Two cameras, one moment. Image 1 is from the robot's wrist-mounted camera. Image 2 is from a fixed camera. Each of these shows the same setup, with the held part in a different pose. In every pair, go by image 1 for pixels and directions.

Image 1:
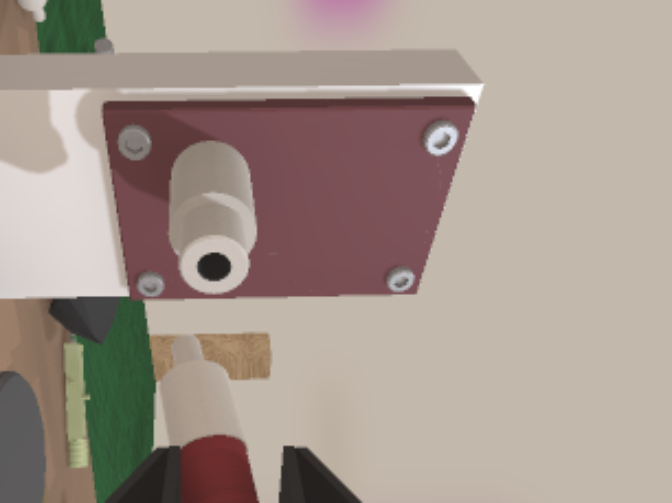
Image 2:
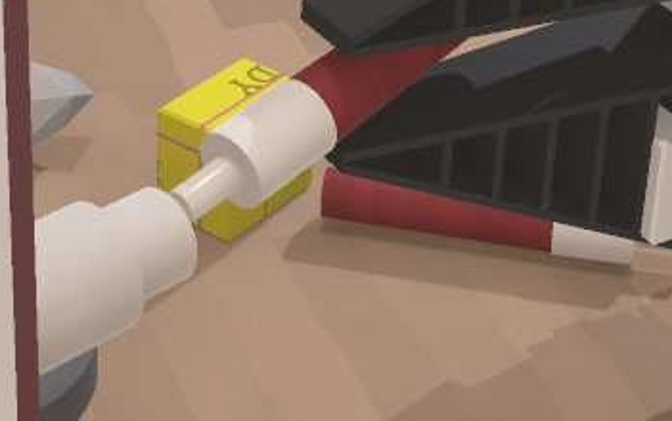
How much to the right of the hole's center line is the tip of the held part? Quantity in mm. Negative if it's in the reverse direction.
-5.0
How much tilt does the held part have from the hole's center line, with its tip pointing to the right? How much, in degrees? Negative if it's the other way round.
-9
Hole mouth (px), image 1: (214,267)
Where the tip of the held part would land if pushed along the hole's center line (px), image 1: (185,308)
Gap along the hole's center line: 9.5 mm

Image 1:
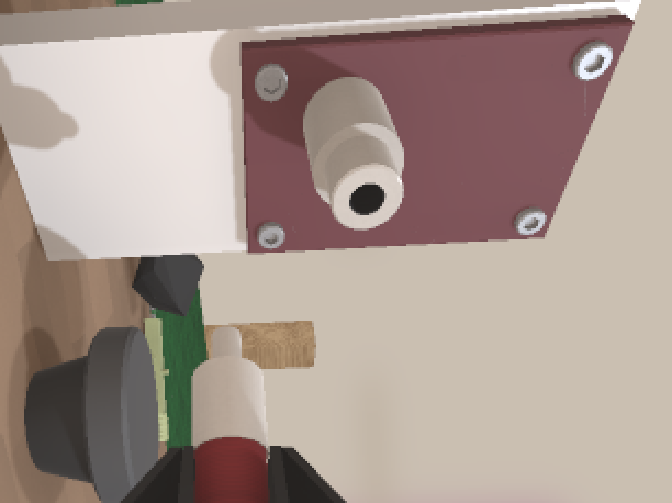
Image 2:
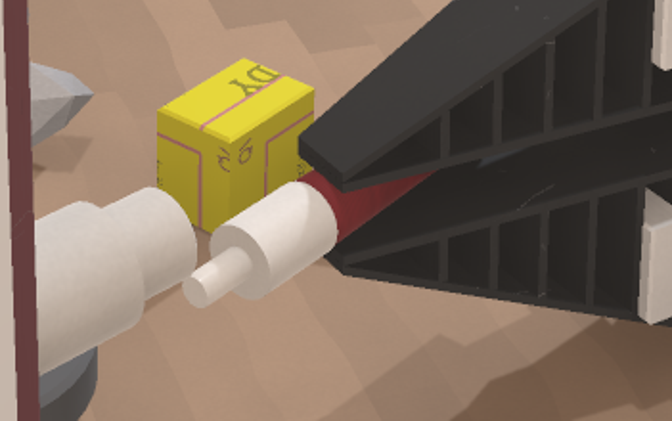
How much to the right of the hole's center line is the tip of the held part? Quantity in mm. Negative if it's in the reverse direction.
-25.9
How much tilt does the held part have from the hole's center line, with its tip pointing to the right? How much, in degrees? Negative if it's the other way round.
0
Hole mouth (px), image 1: (367,199)
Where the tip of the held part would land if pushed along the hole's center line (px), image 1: (225,274)
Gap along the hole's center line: 16.3 mm
